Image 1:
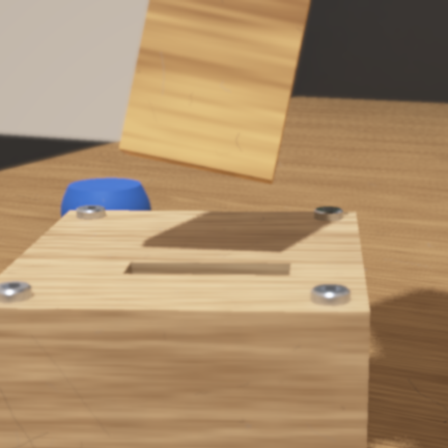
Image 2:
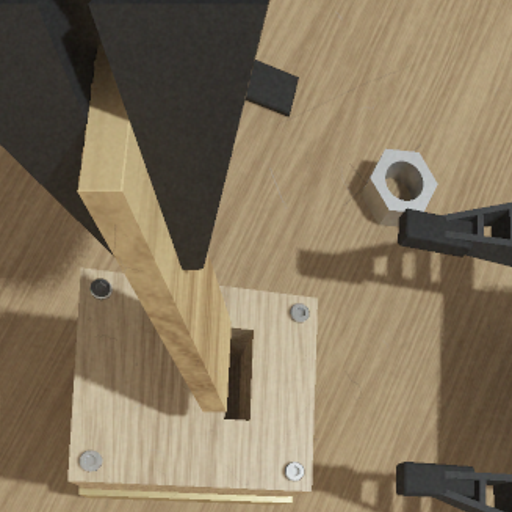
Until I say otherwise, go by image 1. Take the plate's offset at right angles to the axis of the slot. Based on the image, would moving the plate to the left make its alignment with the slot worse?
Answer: Yes
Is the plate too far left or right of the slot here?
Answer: left
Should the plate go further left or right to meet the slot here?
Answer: right
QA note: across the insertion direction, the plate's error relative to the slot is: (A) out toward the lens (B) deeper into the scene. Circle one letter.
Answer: B
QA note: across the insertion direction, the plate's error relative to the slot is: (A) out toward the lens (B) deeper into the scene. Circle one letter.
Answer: B
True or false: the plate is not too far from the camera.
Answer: False
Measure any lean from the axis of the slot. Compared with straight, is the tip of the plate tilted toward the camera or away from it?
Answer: The tip is tilted 15° toward the camera.
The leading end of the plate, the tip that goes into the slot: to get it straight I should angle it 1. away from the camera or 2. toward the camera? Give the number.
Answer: 1
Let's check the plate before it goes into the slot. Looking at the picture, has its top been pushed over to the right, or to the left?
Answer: Right
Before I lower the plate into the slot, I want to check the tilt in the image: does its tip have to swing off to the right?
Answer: Yes
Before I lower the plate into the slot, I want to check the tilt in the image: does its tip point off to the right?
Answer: No
